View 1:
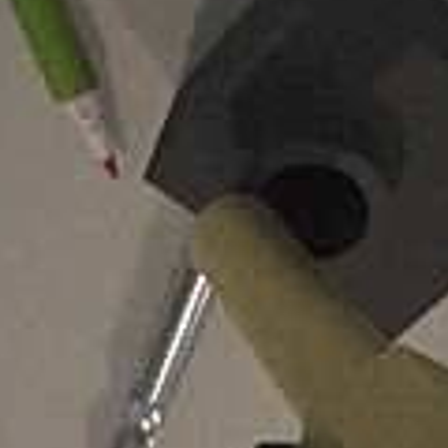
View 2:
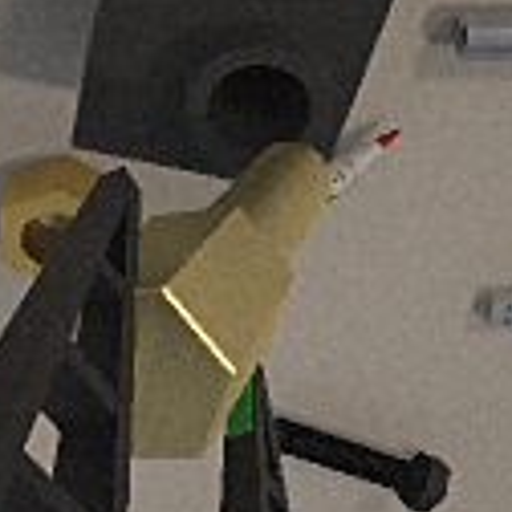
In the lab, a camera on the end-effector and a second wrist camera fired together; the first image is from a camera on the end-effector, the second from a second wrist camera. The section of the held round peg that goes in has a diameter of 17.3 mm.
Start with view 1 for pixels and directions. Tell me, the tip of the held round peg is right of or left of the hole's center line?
Left
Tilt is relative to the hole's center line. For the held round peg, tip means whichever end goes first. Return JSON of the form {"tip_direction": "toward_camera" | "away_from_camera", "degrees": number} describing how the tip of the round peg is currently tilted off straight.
{"tip_direction": "away_from_camera", "degrees": 10}
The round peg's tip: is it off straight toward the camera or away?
Away, by 10°.
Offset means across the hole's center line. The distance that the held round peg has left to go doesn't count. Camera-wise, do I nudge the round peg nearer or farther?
nearer
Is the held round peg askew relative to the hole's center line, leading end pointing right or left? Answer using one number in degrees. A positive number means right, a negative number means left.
-25
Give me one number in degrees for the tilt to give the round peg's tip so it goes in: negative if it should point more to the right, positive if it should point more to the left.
-25°
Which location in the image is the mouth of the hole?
(311, 213)
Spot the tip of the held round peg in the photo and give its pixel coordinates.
(228, 232)
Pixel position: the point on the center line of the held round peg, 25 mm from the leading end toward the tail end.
(278, 296)
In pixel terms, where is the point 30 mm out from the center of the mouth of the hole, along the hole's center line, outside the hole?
(302, 310)
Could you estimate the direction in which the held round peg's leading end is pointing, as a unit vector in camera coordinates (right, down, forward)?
[-0.44, -0.48, 0.76]
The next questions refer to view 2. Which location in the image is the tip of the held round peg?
(292, 178)
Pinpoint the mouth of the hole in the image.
(259, 109)
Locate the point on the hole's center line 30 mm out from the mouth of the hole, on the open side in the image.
(265, 200)
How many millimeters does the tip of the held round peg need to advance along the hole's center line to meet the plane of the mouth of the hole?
6 mm
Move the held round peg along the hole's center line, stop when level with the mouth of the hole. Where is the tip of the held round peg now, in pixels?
(291, 161)
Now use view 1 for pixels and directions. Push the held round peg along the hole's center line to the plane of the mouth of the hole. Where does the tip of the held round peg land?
(232, 215)
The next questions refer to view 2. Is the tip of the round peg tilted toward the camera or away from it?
away
